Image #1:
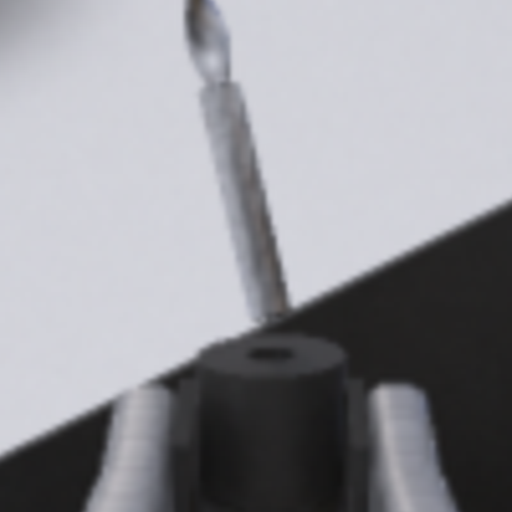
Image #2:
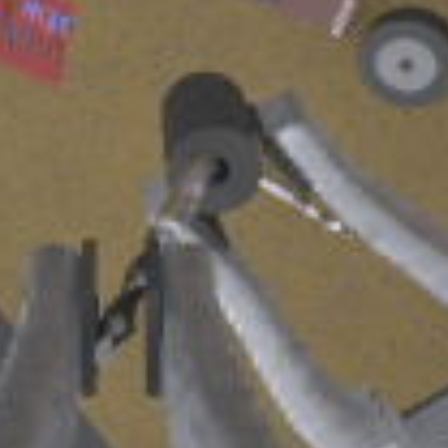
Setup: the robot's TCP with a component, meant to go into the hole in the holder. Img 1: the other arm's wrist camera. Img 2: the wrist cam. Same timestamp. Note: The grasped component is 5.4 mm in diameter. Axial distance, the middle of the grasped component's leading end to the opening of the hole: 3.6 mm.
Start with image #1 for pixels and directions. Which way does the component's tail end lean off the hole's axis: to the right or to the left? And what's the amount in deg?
12 degrees left
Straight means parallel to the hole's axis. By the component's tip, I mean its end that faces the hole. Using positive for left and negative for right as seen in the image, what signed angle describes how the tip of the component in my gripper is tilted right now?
-12°
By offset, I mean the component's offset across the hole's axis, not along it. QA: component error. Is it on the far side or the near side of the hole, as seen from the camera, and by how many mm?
Far side, 4.1 mm
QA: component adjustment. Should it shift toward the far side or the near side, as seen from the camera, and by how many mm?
Near side, 4.1 mm
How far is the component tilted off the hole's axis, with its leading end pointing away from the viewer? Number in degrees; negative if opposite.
-10
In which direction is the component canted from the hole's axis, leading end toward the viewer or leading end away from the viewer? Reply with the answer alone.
toward
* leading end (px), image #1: (271, 317)
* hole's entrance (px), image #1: (270, 354)
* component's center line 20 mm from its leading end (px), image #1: (234, 156)
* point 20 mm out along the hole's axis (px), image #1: (269, 189)
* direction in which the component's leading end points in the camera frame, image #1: [0.22, 0.95, 0.19]
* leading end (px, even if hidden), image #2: (203, 163)
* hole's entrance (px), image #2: (214, 171)
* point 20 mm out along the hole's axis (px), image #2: (223, 221)
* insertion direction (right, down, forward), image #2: [0.00, -0.52, 0.85]
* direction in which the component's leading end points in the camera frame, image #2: [0.27, -0.50, 0.82]
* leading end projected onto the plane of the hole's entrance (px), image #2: (201, 155)
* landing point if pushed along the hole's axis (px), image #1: (271, 345)
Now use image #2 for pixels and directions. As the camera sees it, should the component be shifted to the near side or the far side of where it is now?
the far side
